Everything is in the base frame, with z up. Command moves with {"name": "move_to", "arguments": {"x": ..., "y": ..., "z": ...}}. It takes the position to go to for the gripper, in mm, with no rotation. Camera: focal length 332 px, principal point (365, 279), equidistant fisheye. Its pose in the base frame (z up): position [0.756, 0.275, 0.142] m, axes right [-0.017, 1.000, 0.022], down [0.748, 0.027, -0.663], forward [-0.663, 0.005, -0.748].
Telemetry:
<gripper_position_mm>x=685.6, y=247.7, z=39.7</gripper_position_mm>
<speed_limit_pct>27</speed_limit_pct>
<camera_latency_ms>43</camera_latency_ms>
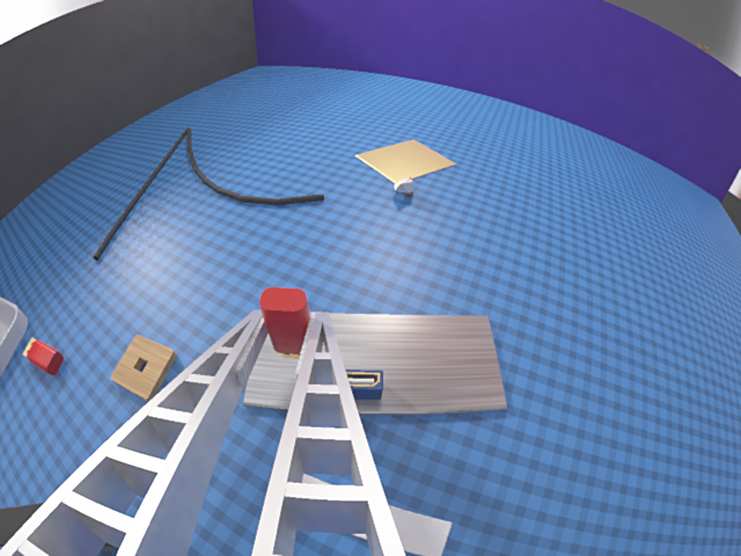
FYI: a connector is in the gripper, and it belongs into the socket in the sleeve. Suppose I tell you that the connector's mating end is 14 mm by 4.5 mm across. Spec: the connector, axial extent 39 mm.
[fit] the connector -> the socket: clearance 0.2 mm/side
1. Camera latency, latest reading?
43 ms
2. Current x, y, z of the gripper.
x=685.6, y=247.7, z=39.7
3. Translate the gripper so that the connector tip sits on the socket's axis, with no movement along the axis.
{"name": "move_to", "arguments": {"x": 694.0, "y": 275.2, "z": 39.7}}
